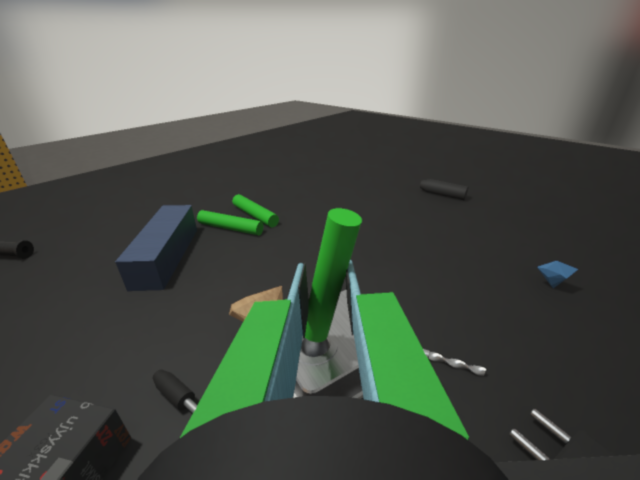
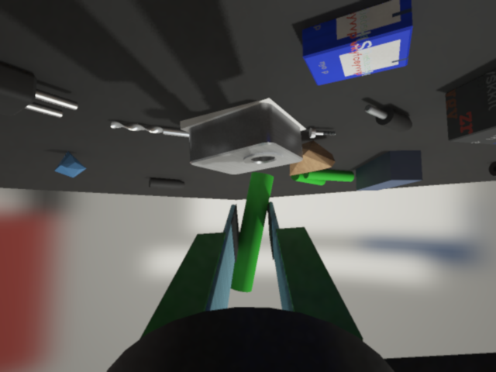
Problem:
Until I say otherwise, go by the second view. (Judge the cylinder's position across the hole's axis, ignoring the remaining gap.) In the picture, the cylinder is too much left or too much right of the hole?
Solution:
Too much left

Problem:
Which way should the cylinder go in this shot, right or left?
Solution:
It should go right.

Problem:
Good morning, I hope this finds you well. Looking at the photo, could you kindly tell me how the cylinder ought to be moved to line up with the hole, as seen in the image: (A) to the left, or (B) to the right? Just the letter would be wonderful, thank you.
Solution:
B

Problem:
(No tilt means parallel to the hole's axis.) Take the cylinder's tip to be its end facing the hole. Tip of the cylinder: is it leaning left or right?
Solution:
Right.

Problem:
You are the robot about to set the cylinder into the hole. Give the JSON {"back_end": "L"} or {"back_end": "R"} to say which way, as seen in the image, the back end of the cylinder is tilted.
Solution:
{"back_end": "L"}
